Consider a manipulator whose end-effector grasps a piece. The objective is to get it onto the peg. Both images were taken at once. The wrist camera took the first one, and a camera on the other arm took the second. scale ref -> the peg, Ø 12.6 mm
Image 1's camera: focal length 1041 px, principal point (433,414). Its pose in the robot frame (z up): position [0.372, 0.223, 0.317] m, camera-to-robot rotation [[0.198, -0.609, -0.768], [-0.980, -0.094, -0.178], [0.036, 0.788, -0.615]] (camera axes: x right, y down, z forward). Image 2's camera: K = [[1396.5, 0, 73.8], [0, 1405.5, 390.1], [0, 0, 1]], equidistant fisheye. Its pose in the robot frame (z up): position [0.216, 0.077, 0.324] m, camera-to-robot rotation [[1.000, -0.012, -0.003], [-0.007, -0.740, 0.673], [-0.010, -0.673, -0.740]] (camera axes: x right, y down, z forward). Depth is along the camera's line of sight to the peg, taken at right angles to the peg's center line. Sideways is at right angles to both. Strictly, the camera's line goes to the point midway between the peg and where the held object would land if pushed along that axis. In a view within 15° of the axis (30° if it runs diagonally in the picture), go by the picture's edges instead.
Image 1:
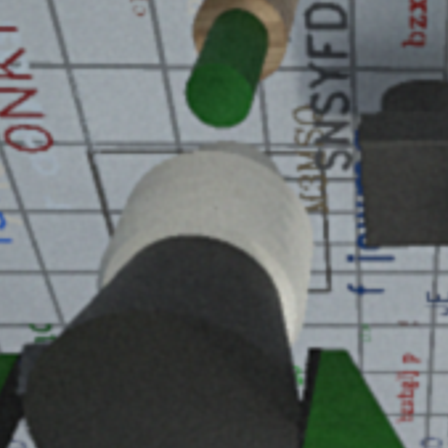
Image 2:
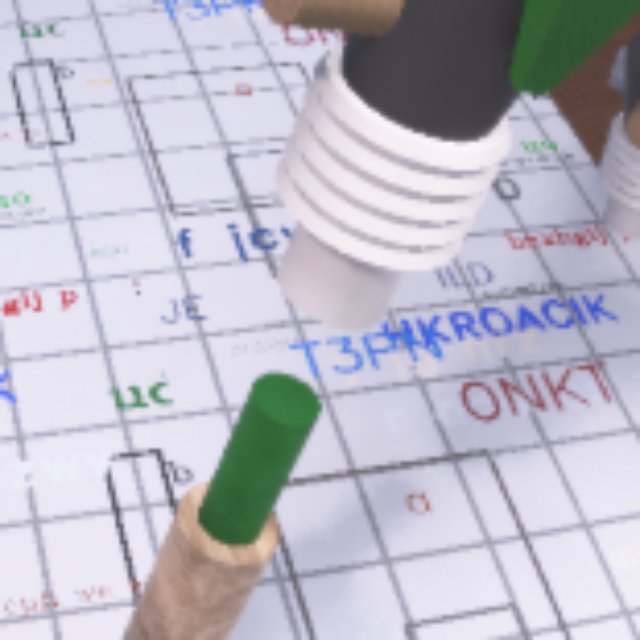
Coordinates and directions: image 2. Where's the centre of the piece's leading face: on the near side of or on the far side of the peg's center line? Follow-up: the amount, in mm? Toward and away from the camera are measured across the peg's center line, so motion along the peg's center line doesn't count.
7.4 mm to the near side

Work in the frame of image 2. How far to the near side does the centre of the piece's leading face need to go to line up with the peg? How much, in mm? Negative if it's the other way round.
-7.4

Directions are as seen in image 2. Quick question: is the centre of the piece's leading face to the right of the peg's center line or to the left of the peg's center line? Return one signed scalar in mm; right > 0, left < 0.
-0.6

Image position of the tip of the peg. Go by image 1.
(218,96)

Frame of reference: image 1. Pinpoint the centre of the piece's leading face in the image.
(232,189)

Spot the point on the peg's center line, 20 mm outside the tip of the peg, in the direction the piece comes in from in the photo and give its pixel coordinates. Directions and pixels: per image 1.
(203,140)

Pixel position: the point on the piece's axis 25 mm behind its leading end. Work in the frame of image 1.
(211,265)

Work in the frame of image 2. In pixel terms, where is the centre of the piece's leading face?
(331,290)

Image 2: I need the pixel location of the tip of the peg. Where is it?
(286,398)

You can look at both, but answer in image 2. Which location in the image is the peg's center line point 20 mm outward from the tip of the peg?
(326,311)

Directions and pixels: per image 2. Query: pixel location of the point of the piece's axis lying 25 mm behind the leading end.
(389,159)

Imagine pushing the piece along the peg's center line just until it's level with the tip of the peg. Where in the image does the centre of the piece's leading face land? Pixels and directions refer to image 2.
(271,423)

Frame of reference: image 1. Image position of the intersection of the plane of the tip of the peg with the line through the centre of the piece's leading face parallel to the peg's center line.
(252,120)

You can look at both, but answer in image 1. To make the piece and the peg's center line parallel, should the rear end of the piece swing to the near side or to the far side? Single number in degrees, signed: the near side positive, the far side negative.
0
